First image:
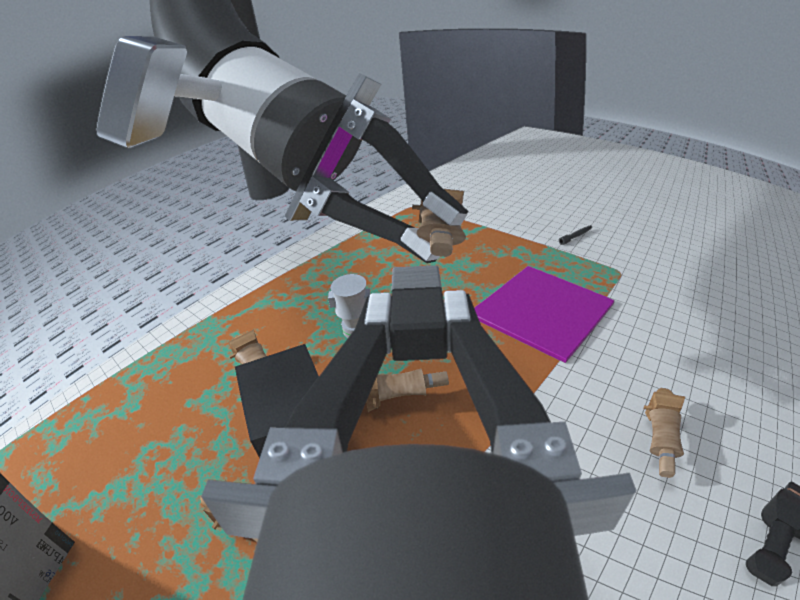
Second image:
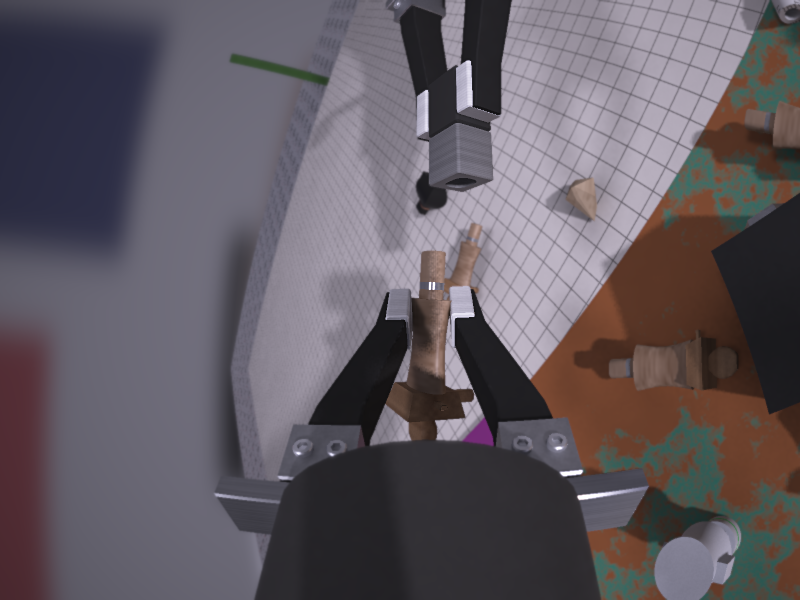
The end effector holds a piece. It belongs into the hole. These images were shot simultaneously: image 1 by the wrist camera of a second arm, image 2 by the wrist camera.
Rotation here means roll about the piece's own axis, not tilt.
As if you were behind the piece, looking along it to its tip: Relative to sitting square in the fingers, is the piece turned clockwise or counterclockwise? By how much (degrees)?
Clockwise, 26 degrees
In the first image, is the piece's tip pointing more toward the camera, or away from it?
Toward
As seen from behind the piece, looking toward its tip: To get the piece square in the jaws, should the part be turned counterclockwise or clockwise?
Counterclockwise
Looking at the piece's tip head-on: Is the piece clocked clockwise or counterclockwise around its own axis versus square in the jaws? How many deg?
Counterclockwise, 26 degrees
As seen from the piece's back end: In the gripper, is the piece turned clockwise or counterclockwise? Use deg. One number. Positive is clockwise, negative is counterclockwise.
26
